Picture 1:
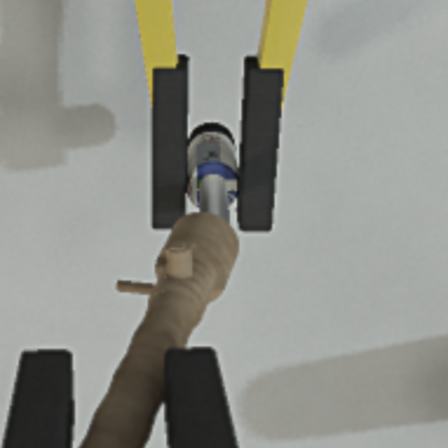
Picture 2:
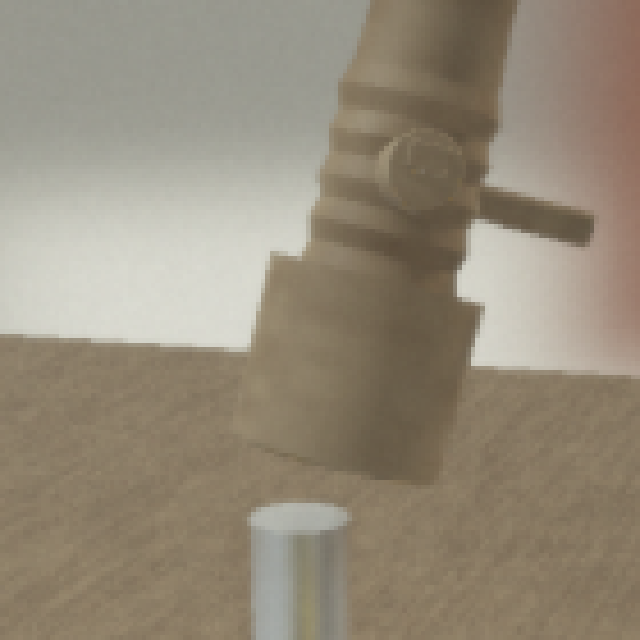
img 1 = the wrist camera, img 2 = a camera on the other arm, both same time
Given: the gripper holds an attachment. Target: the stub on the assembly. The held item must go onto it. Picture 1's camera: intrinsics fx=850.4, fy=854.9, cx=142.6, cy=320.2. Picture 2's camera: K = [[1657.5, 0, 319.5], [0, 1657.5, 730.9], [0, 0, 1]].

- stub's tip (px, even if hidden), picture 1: x=215, y=244
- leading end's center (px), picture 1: x=205, y=241
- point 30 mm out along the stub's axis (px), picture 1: x=219, y=310
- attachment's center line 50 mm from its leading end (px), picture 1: x=132, y=403
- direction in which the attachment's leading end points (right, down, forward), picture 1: [0.29, -0.60, 0.75]
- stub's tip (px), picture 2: x=299, y=517
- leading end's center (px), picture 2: x=334, y=459
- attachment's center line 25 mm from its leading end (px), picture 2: x=426, y=77
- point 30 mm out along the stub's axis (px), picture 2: x=293, y=61
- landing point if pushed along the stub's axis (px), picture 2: x=334, y=528
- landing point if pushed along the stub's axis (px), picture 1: x=205, y=232
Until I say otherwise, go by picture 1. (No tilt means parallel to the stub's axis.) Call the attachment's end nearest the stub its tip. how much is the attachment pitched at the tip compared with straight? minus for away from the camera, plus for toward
+9°
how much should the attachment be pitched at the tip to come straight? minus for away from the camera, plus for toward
-9°
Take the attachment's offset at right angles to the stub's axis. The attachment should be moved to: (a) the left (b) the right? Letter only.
b
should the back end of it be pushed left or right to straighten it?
right
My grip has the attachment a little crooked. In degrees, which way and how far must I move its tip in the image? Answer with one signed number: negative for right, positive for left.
15°
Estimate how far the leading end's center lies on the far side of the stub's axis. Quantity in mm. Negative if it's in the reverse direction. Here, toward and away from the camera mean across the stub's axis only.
-2.8
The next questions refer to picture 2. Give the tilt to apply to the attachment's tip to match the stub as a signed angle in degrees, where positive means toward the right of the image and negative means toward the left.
+14°
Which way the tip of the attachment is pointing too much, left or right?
It points too much to the left.
